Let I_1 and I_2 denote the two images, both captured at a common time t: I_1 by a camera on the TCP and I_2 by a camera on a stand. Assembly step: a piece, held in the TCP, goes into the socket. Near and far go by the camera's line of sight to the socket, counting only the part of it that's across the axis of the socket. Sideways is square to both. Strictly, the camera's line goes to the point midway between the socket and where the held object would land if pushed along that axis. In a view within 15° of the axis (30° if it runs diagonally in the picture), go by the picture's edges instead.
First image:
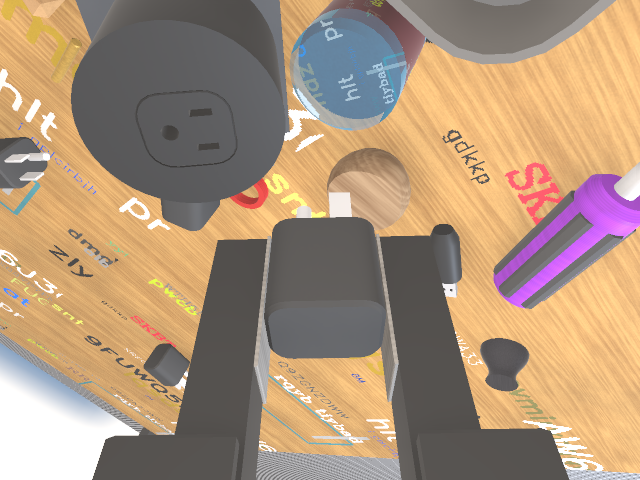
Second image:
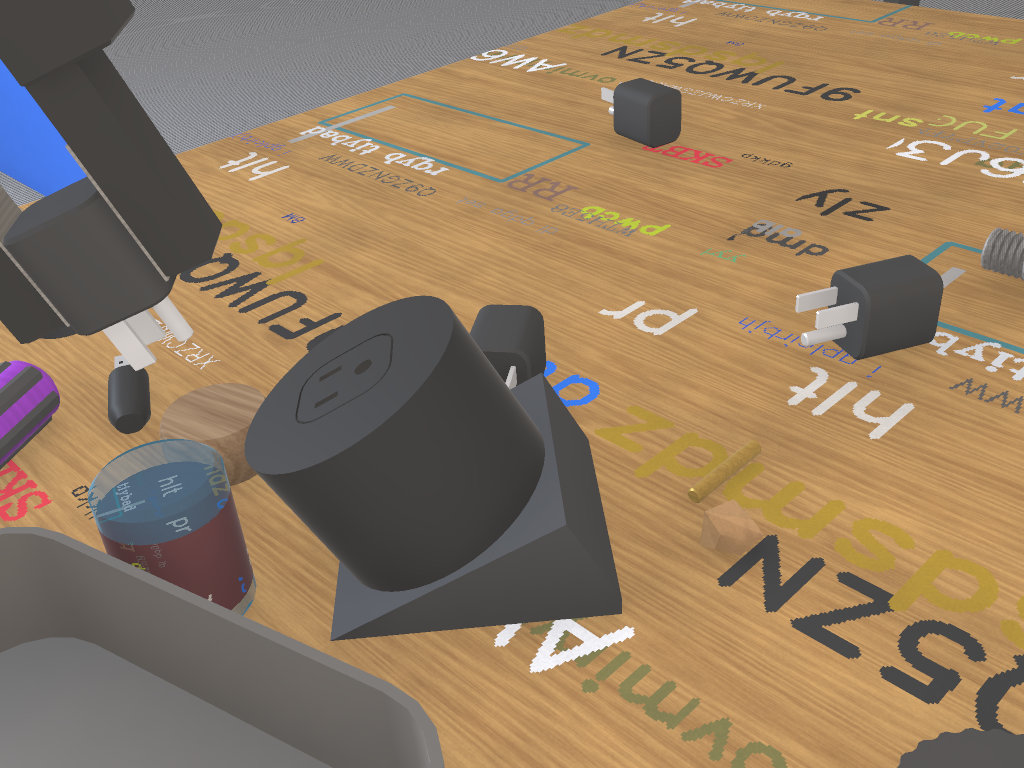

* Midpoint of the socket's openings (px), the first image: [188, 131]
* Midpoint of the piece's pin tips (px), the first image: [322, 209]
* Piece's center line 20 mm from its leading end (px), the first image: [323, 255]
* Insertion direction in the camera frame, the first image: [-0.12, -0.72, 0.69]
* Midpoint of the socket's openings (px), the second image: [344, 377]
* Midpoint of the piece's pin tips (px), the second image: [168, 345]
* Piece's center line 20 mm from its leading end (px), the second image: [122, 287]
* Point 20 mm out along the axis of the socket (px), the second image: [297, 320]
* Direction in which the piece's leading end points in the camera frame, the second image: [0.41, 0.73, 0.54]
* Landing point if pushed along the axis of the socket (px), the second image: [231, 413]
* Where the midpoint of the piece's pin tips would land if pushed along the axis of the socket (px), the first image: [313, 159]
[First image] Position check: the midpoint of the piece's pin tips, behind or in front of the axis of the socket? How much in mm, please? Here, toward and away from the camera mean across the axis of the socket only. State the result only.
11.8 mm behind
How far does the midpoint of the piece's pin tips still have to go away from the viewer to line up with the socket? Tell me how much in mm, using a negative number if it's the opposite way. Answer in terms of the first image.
-11.8
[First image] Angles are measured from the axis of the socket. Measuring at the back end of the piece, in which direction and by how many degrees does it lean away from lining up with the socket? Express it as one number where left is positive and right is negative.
+7°
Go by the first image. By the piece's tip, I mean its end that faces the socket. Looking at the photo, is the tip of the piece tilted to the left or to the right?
To the right.
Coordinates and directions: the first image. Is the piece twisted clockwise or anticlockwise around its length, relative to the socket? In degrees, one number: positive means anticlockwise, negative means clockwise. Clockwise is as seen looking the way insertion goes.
0
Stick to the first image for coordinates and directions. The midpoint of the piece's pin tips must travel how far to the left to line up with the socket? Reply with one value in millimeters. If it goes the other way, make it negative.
41.5
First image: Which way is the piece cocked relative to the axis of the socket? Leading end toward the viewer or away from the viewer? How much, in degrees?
2° away
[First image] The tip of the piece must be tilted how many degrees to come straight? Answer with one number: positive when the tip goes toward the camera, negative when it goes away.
+2°
